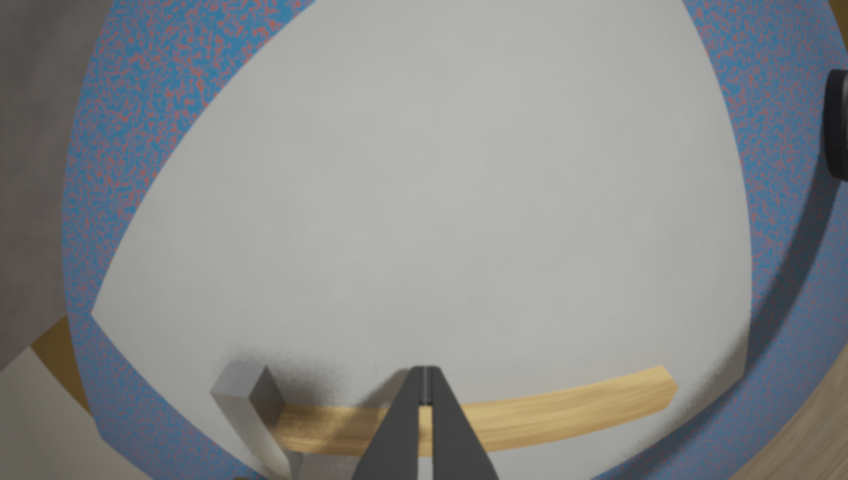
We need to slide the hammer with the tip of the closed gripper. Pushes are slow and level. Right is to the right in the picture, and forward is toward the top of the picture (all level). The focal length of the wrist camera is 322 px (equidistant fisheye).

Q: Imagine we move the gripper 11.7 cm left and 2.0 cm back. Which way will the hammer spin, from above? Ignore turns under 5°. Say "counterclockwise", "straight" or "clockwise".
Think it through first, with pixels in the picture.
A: The push goes from [425, 368] to [210, 375].
In the picture, it goes mostly left.
The center of mass is at [291, 428].
The push's line passes above the center of mass.
Pushing left, above the center of mass, turns it counterclockwise.
Answer: counterclockwise
